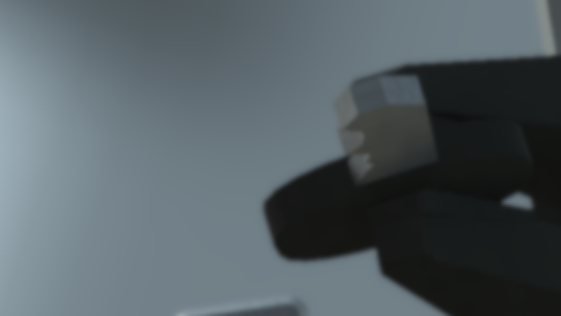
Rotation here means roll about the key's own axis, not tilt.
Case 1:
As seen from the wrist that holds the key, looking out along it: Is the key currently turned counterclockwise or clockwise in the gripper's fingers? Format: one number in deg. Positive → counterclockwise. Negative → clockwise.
-9

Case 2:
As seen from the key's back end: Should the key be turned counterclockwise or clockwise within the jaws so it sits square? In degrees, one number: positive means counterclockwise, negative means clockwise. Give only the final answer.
9

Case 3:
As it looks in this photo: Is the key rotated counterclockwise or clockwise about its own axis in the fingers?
Counterclockwise

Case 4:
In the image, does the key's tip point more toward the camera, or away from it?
Toward
